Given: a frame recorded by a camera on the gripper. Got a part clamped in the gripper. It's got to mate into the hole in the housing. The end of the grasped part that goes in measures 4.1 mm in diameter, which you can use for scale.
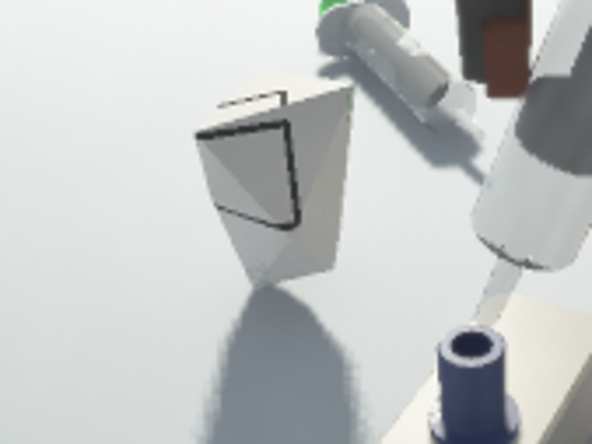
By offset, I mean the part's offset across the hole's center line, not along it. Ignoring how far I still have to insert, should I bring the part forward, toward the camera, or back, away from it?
I should bring it back.

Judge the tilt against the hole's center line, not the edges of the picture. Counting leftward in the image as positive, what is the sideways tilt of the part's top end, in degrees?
-20°

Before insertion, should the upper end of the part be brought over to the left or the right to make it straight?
left

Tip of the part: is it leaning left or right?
Left.

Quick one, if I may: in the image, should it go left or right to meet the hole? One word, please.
left

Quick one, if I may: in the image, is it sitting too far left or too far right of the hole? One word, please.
right
